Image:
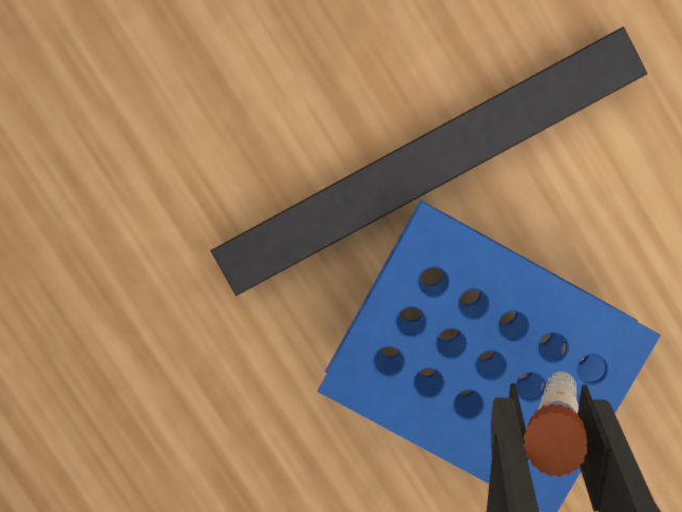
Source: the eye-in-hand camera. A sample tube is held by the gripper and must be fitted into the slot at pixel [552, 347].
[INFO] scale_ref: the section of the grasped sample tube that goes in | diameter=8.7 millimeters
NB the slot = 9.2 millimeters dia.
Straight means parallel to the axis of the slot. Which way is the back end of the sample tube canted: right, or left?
It's canted left.

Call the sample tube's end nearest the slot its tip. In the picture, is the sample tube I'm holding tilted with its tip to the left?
No

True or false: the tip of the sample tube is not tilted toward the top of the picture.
True

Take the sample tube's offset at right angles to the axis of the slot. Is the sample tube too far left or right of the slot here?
left

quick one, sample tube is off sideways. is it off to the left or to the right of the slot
to the left

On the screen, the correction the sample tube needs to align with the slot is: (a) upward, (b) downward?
(a) upward
